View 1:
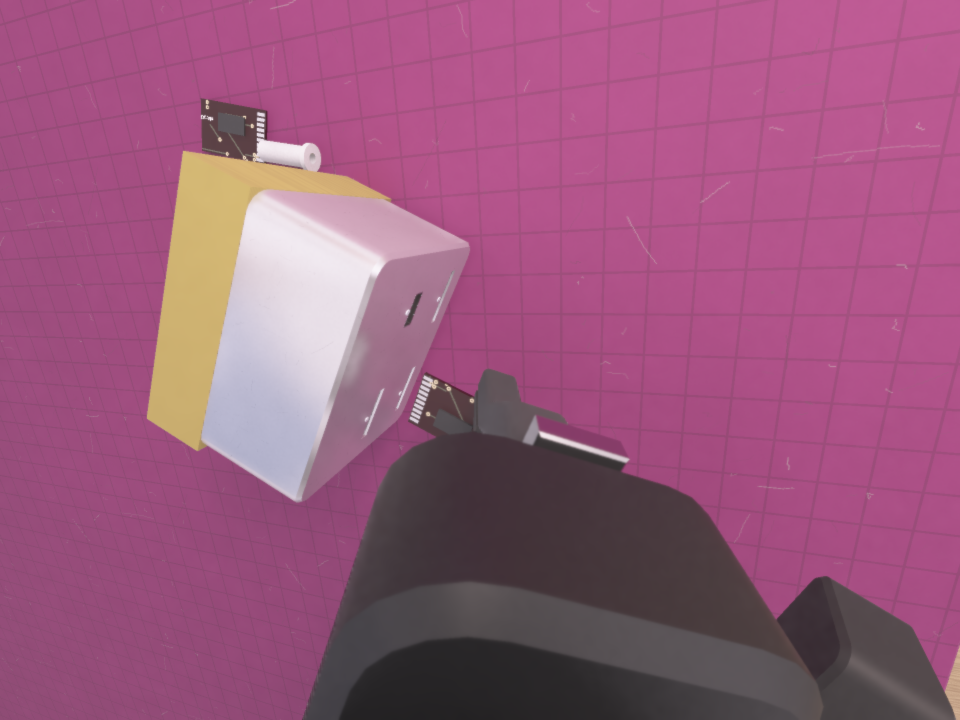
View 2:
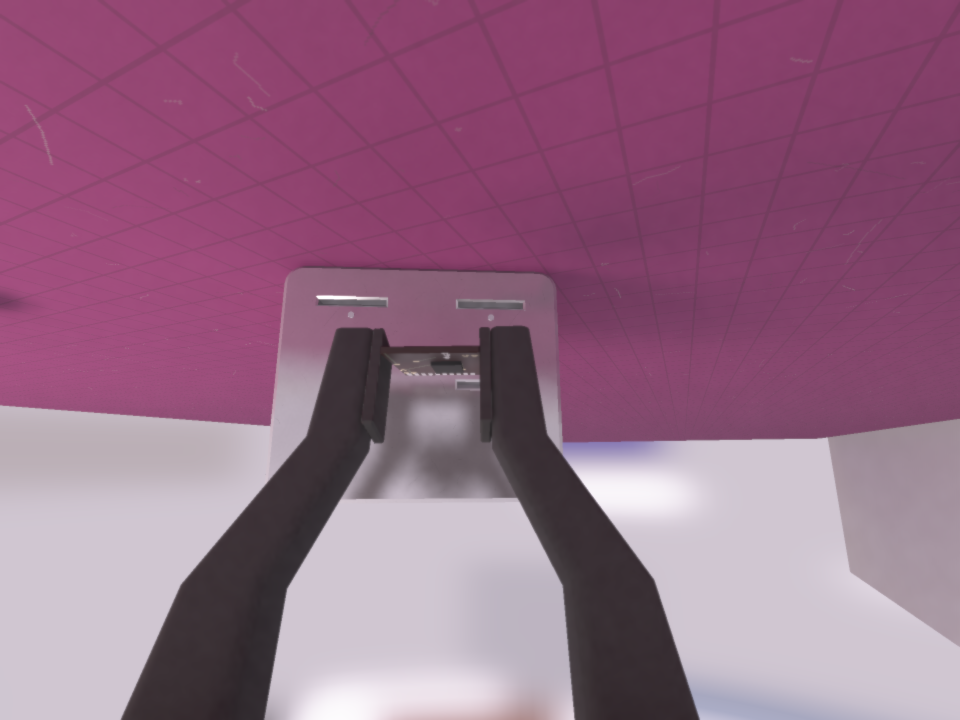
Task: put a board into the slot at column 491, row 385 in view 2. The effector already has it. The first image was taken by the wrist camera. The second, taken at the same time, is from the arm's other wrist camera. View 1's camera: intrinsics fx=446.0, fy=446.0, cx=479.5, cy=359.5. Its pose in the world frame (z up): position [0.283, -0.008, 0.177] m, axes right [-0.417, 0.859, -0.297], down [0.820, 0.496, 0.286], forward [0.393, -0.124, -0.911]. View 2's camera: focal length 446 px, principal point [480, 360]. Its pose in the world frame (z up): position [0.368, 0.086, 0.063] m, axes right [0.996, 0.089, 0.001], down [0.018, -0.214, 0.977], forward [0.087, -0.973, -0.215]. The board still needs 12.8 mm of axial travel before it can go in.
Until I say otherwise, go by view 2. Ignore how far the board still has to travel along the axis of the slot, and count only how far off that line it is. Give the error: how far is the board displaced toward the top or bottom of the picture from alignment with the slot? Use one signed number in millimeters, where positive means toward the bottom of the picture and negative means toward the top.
-1.5 mm
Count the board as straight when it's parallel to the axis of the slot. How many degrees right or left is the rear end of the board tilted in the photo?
4° left.
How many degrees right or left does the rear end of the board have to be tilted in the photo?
4° right.
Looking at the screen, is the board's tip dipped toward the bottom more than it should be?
No
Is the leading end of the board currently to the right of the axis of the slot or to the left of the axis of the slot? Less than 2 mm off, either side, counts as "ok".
Left
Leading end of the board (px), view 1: [416, 397]
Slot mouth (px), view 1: [372, 414]
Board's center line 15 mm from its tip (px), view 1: [452, 415]
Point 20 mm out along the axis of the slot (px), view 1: [417, 440]
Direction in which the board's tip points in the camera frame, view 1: [-0.88, -0.43, 0.20]
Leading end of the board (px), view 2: [442, 372]
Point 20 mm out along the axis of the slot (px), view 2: [497, 373]
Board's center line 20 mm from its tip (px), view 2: [436, 360]
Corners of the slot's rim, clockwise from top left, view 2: [457, 381], [525, 382], [525, 388], [457, 388]
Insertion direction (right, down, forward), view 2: [-0.07, 0.21, 0.97]
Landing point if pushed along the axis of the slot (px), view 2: [443, 380]
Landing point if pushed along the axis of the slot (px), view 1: [387, 380]
